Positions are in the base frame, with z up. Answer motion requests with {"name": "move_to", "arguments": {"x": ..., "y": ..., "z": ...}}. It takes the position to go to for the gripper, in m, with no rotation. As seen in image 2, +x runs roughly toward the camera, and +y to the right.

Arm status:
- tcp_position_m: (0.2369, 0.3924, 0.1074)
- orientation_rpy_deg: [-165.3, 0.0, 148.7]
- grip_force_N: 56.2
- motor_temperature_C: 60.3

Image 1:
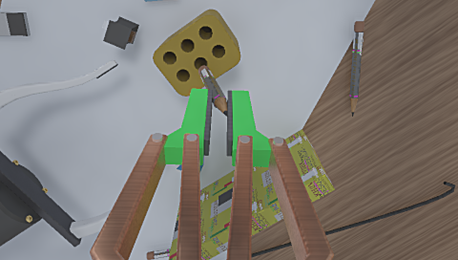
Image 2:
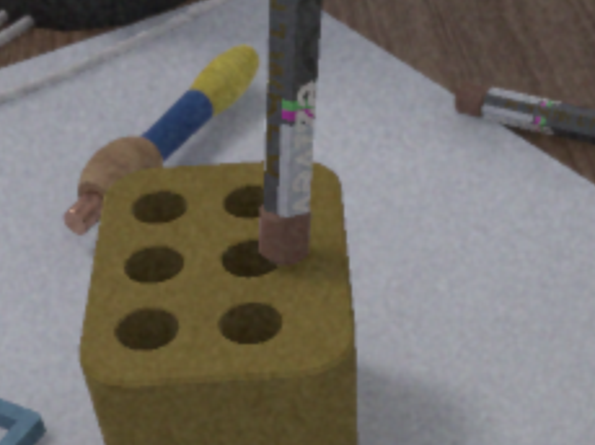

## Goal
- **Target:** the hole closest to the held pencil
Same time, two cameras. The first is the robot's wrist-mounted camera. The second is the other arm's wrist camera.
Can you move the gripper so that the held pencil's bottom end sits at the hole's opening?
{"name": "move_to", "arguments": {"x": 0.2364, "y": 0.3870, "z": 0.1067}}
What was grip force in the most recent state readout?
56.2 N
